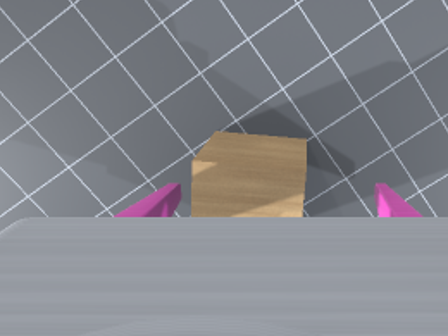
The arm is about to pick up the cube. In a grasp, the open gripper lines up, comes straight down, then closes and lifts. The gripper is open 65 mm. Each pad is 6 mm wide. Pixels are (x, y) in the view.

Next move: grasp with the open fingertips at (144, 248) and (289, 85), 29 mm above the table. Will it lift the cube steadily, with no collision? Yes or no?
No
